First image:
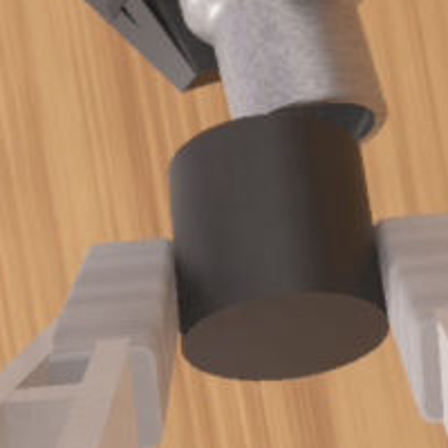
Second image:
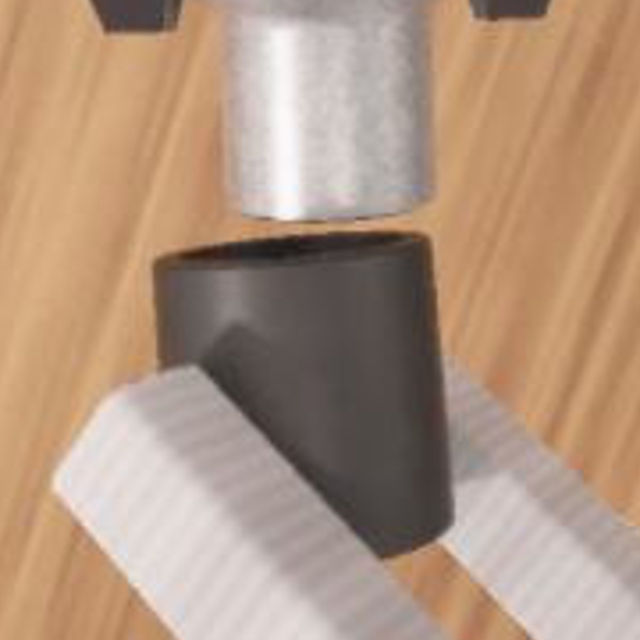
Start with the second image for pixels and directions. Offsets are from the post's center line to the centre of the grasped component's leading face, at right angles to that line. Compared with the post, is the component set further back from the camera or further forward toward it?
Further forward
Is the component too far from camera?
No
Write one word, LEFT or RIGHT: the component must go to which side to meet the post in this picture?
RIGHT
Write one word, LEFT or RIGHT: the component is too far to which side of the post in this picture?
LEFT
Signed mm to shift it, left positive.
-3 mm
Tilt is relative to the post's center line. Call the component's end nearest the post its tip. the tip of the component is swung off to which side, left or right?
left
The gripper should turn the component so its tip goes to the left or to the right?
So the tip goes to the right.
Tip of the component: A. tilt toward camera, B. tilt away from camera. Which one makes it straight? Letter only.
A
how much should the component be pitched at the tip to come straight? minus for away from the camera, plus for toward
+9°
